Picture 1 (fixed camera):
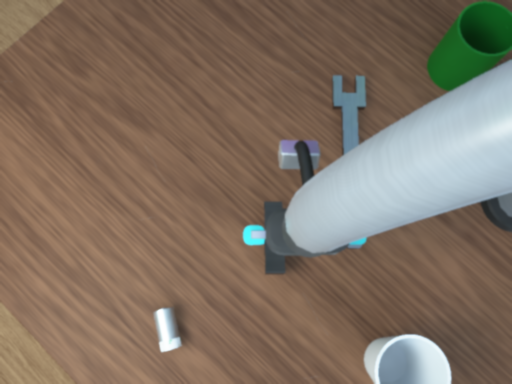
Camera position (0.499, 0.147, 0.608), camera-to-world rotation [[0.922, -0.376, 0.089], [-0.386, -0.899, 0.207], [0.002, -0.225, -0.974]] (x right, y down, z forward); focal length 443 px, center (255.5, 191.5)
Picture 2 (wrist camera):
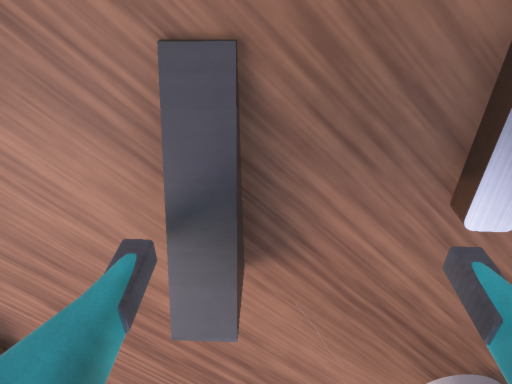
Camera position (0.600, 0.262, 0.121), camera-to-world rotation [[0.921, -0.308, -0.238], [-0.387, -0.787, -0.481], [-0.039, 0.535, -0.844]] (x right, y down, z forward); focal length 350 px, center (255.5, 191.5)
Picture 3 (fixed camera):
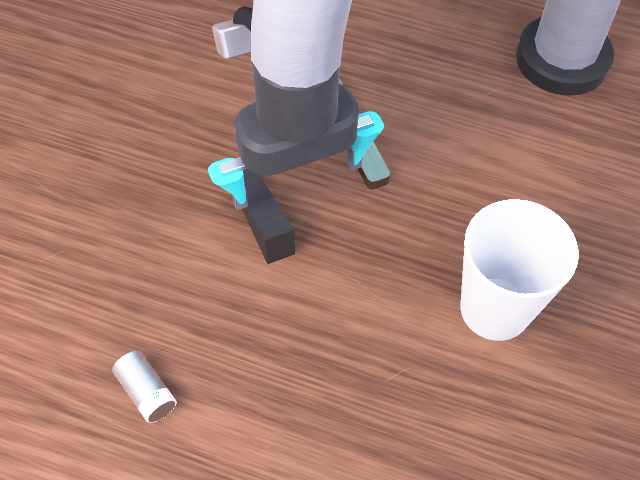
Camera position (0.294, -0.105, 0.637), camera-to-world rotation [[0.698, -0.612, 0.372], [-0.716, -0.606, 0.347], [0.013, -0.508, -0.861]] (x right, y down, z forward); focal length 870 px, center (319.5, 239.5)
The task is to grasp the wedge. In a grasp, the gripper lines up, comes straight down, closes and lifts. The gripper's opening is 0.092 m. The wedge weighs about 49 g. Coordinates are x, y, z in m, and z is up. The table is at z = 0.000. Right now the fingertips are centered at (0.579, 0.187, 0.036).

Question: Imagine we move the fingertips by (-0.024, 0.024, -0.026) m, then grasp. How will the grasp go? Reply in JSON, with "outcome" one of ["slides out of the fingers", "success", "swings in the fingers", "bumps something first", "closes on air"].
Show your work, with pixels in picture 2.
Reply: Open fingertips: (87, 174) and (337, 178)
Their height above the table: 0.010 m
Way in: clear.
The fingers overlap it by 0.011 m from their tips.
Width at the pads: 0.024 m
Once gripped, the pads press on it head-on.
Weight: about 49 g
Center of mass: (207, 224), 0.019 m horizontally from the middle of where it's gripped
The pads can hold that.
Answer: {"outcome": "success"}
